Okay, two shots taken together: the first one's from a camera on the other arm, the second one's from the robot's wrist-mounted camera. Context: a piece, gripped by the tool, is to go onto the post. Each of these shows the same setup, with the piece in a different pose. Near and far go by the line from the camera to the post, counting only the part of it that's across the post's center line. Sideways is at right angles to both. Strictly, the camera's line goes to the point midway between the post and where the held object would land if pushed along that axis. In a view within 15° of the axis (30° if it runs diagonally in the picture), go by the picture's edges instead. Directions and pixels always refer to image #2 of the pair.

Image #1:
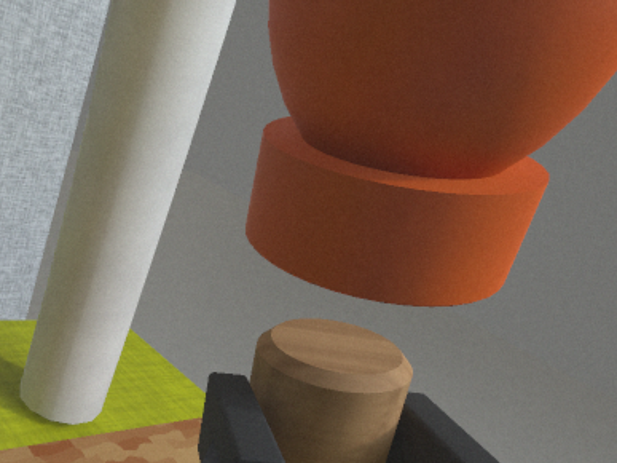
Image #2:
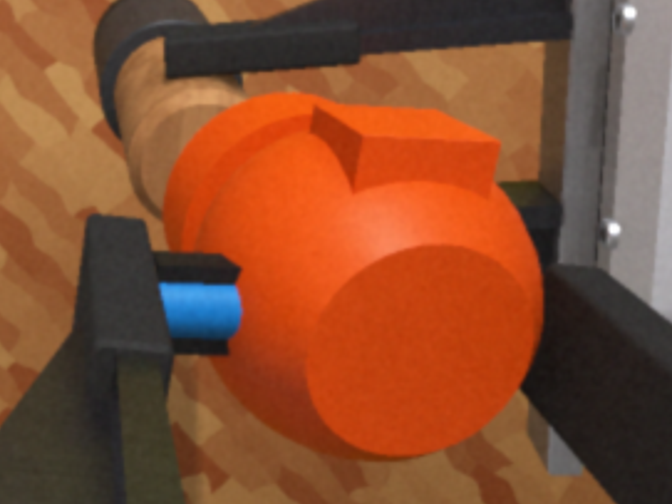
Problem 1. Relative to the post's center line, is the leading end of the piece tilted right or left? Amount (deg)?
left, 6°
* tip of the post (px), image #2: (203, 165)
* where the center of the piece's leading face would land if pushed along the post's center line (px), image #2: (254, 169)

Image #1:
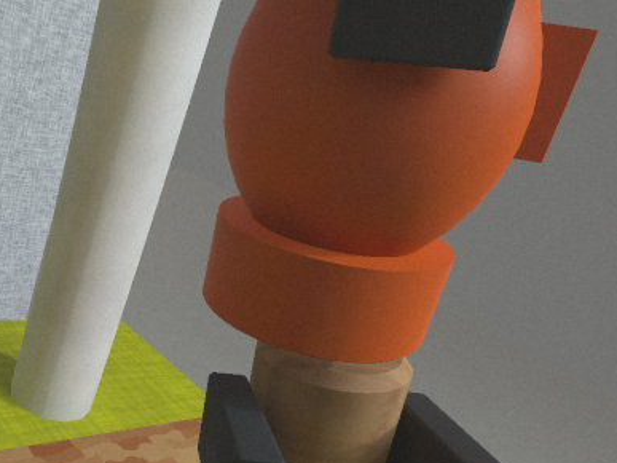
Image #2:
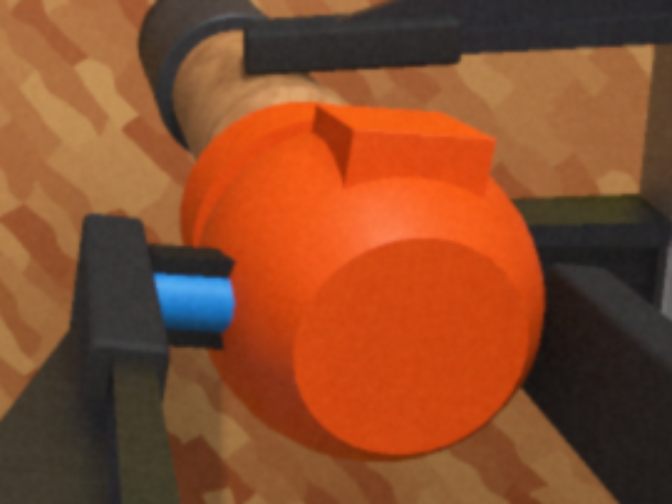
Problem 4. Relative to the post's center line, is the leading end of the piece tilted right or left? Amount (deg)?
left, 2°
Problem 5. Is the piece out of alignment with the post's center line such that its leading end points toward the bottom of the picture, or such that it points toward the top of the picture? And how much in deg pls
down, 3°
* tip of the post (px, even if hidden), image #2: (288, 169)
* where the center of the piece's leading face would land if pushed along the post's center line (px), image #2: (286, 203)
